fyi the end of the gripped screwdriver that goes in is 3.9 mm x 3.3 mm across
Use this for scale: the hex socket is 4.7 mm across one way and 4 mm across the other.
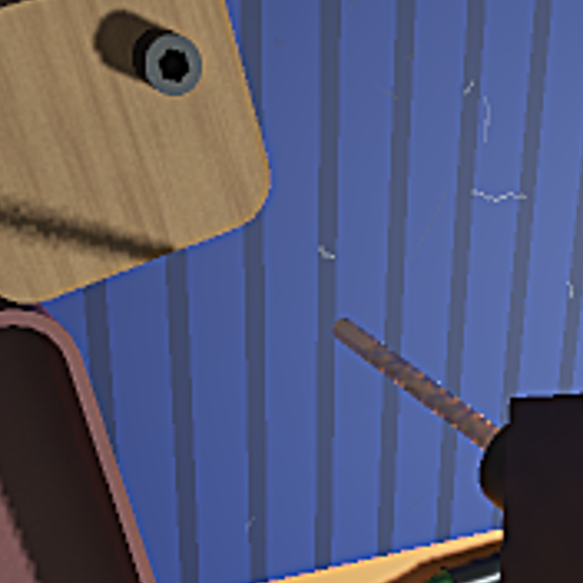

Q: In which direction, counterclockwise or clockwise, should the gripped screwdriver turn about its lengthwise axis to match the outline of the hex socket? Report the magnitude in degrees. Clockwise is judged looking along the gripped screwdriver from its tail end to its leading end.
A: Unclear from this view: probably between 16.0° clockwise and 15.0° counterclockwise. A closer look or another angle would help.

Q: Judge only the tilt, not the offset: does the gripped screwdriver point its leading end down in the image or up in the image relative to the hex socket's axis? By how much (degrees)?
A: Up, 3.2°

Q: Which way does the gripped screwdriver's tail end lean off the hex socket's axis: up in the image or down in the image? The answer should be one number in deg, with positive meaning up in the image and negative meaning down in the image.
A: -3.2

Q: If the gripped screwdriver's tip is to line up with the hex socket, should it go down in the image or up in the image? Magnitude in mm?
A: Up, 40.4 mm

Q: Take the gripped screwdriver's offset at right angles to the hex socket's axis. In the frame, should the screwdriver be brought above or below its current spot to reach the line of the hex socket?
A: Above

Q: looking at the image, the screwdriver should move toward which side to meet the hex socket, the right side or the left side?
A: the left side

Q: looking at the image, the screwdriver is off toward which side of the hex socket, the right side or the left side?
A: the right side
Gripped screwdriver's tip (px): [341, 327]
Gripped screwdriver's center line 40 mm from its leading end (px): [478, 429]
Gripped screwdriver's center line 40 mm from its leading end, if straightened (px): [466, 419]
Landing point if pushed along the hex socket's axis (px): [302, 299]
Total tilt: 4.3°
